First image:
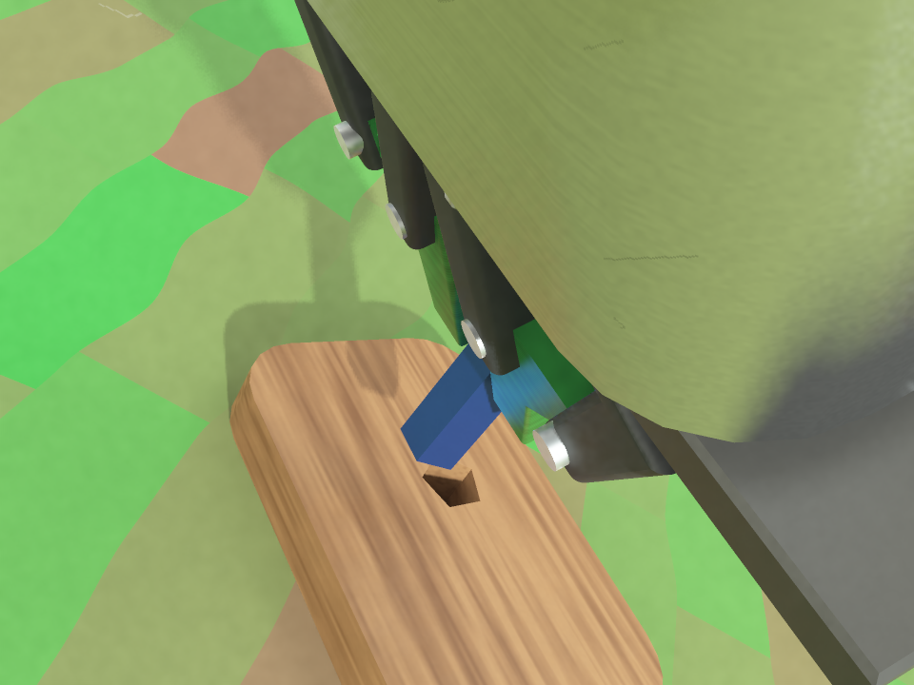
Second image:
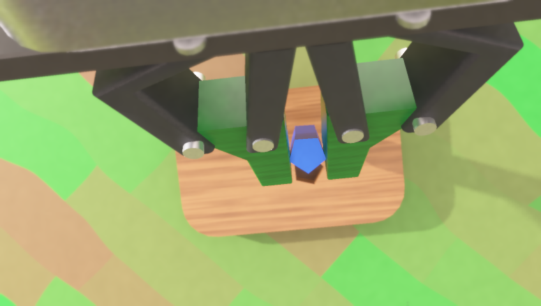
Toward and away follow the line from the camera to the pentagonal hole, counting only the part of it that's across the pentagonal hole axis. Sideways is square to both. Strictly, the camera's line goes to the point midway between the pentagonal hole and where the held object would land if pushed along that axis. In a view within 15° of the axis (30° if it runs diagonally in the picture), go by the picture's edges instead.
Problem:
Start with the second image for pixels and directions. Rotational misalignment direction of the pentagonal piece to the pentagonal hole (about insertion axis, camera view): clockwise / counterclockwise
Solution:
clockwise

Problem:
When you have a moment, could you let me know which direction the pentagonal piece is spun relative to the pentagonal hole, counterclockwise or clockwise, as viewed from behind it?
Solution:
Clockwise

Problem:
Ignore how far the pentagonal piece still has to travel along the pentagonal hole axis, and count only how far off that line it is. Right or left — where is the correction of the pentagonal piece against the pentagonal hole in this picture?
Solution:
Right

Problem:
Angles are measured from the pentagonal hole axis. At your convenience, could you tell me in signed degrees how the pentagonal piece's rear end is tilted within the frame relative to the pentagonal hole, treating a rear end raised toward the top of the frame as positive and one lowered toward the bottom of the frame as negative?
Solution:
-5.3°

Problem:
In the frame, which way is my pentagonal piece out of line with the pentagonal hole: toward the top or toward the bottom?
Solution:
top
